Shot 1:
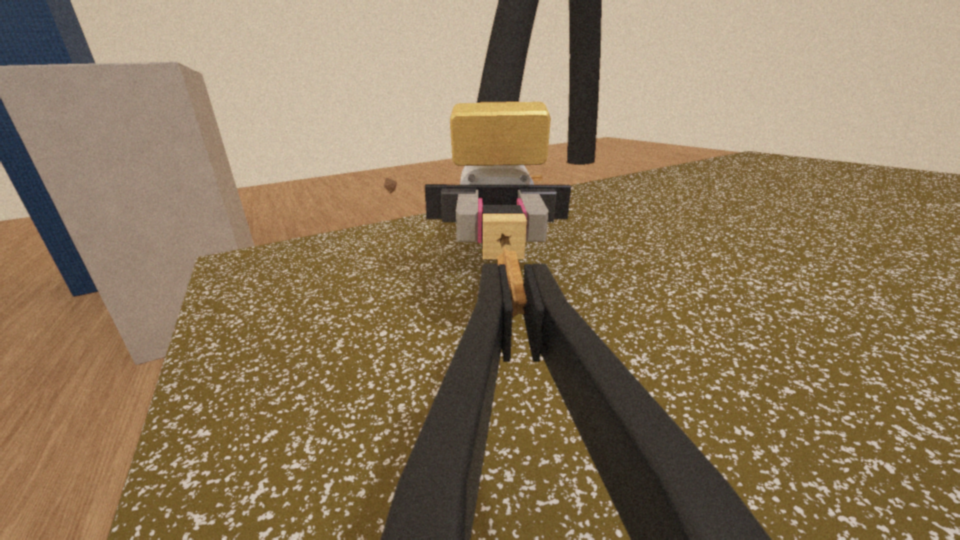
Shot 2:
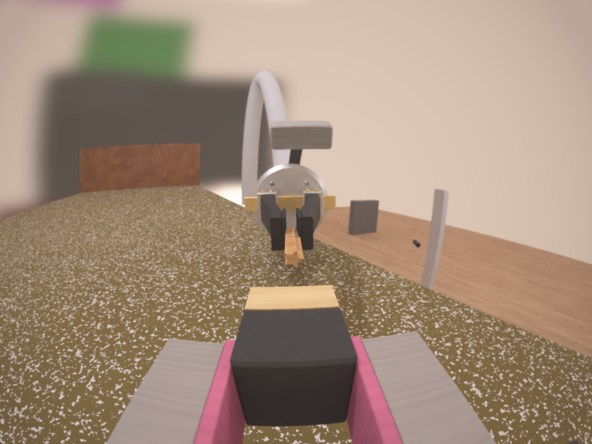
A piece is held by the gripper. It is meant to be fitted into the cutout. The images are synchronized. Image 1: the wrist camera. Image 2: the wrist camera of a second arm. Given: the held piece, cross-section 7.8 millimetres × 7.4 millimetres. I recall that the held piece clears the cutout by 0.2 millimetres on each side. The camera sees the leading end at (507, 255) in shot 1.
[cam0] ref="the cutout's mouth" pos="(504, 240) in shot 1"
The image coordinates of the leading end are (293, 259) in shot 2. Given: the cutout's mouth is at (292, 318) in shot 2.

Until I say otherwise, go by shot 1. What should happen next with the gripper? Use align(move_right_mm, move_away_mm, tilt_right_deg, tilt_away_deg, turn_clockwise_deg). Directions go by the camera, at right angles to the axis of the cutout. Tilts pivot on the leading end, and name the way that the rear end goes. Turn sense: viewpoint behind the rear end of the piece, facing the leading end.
align(0.0, 5.6, 0, 0, 0)
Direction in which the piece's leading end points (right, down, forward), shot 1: [0.00, -0.42, 0.91]
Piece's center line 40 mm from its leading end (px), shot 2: (291, 233)
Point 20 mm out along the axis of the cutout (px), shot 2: (291, 286)
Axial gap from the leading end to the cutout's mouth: 32.1 mm
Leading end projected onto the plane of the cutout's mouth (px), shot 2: (295, 301)
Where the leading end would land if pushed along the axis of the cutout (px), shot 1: (502, 229)

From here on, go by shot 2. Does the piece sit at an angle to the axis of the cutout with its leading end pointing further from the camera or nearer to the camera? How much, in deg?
Further, 0.1 degrees
